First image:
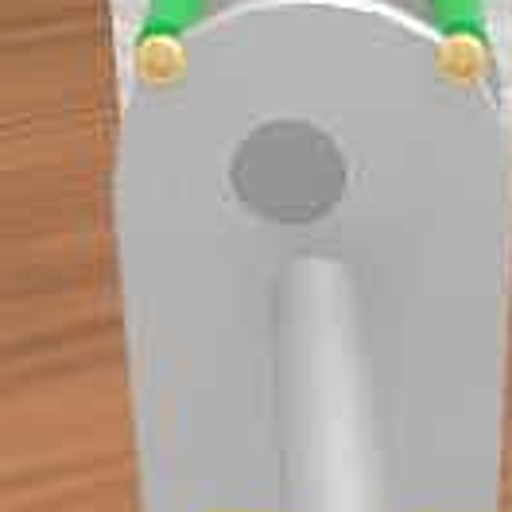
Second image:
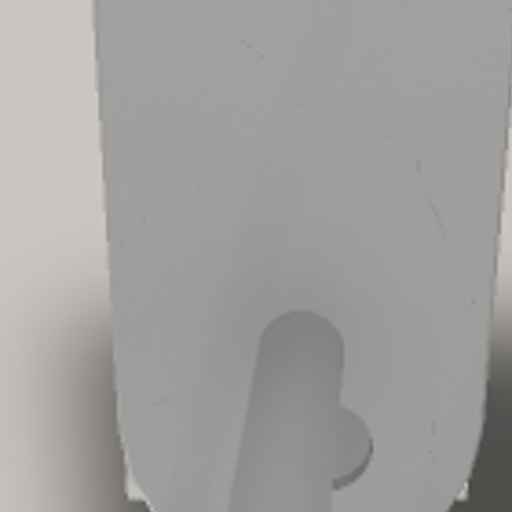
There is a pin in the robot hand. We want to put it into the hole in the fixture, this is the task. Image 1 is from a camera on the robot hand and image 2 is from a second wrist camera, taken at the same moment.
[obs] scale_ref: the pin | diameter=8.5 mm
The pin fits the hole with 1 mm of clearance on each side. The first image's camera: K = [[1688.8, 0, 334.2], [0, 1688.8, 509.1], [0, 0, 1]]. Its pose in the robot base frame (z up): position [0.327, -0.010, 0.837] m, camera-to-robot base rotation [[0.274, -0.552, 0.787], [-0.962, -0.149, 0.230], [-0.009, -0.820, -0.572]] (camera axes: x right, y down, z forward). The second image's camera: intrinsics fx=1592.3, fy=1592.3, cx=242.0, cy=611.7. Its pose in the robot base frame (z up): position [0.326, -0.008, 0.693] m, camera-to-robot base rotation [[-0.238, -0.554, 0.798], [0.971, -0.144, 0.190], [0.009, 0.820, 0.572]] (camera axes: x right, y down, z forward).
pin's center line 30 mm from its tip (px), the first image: (331, 473)
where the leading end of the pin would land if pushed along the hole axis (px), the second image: (301, 343)
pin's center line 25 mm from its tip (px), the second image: (283, 477)
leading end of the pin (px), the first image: (314, 298)
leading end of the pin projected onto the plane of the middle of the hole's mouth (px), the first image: (315, 289)
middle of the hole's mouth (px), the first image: (288, 173)
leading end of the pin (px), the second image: (301, 350)

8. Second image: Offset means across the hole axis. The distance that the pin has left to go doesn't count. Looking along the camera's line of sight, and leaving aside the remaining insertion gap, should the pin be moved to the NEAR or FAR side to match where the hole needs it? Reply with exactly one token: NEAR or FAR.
FAR

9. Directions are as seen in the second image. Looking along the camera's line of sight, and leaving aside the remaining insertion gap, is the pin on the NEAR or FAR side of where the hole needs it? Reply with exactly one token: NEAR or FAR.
NEAR
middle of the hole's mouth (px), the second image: (322, 448)

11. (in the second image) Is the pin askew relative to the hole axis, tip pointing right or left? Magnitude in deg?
right, 4.2°

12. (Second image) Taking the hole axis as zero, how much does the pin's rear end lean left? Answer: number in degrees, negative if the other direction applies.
4.2

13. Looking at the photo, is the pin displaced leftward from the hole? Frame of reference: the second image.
Yes

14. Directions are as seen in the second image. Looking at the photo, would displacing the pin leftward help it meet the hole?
No
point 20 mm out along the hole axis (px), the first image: (278, 273)

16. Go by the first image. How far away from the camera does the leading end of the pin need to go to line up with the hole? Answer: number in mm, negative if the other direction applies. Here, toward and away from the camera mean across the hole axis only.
-12

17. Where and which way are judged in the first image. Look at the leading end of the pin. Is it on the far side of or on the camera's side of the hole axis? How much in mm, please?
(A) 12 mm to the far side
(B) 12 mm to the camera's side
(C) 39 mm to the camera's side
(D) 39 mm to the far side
A
